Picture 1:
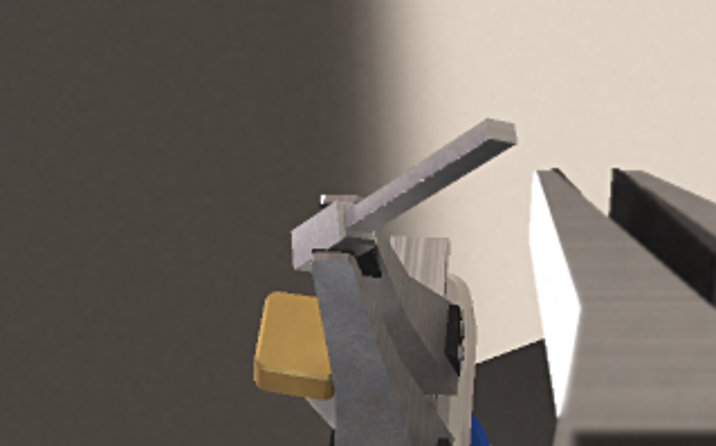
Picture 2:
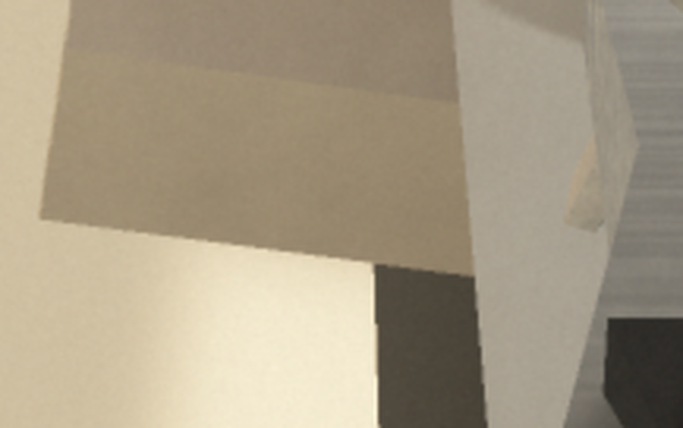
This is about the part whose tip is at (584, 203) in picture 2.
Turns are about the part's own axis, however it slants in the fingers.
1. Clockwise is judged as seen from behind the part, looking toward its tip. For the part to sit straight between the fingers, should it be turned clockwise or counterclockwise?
Counterclockwise
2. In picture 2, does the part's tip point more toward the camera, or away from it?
Away
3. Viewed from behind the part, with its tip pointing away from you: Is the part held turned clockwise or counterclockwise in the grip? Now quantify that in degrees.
Clockwise, 15 degrees
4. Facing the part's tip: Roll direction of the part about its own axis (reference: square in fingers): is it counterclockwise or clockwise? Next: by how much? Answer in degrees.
Counterclockwise, 15 degrees
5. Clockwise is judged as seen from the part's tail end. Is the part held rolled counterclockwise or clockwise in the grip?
Clockwise
